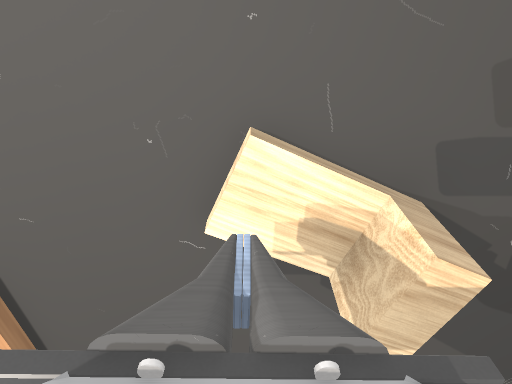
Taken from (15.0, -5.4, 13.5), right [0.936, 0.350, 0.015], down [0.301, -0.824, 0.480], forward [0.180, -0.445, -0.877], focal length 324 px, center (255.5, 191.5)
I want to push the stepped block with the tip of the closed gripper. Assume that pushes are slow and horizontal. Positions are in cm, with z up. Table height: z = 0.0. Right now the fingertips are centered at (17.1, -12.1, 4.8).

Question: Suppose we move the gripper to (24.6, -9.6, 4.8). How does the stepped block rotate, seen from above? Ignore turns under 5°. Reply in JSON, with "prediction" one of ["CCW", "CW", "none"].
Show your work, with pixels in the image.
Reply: The push goes from (243, 249) to (470, 253).
In the image, it goes mostly right.
The center of mass is at (352, 246). Projected to the push's height, it's at (374, 294).
The push's line passes above the center of mass.
Pushing right, above the center of mass, turns it clockwise.
Answer: {"prediction": "CW"}
